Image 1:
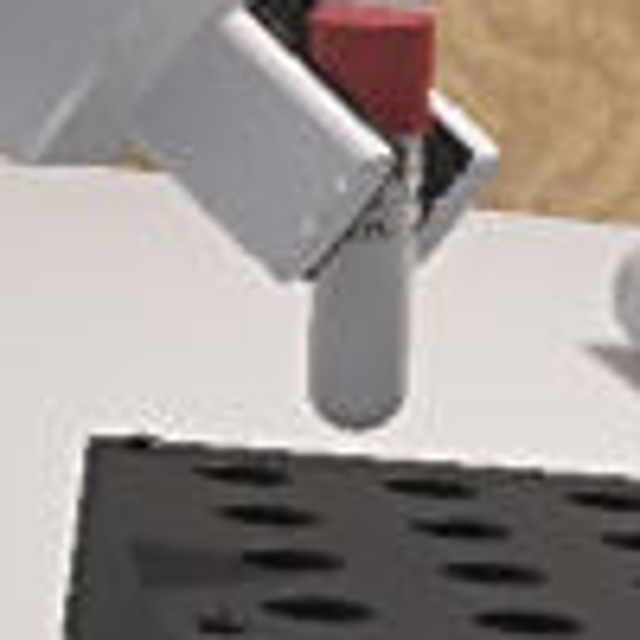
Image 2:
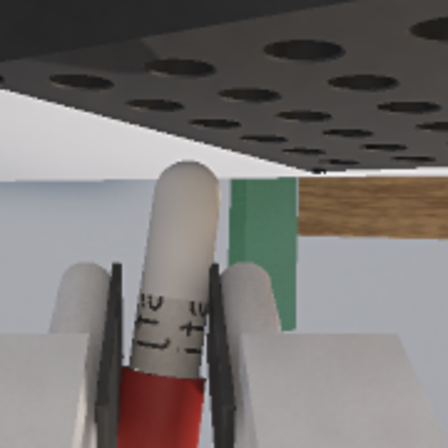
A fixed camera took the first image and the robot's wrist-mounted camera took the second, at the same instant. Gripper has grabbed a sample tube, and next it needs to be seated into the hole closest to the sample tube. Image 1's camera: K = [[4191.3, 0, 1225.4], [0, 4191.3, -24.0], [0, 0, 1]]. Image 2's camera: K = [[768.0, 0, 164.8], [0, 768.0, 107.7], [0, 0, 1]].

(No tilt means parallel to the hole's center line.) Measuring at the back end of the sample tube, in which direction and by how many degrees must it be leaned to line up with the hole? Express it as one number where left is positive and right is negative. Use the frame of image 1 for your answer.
-5°

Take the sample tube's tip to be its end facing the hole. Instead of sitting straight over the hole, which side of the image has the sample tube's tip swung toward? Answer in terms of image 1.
Right

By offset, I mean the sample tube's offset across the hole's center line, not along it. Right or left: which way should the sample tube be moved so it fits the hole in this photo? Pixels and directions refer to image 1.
left

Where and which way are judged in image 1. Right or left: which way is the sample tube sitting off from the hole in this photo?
right

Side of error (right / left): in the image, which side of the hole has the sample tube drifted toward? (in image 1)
Right

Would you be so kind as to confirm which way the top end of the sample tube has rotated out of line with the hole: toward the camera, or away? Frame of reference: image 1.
Toward

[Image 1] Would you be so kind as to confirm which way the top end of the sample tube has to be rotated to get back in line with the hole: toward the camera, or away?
Away
